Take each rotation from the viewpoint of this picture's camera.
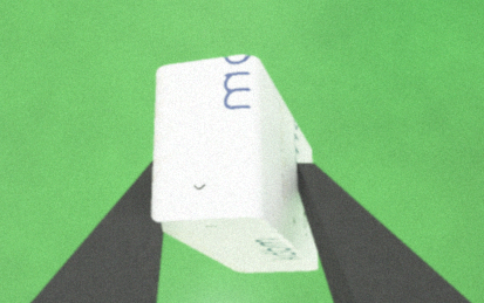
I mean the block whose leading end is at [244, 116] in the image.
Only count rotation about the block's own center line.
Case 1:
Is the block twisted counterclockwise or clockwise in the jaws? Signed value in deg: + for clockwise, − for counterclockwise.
-19.1
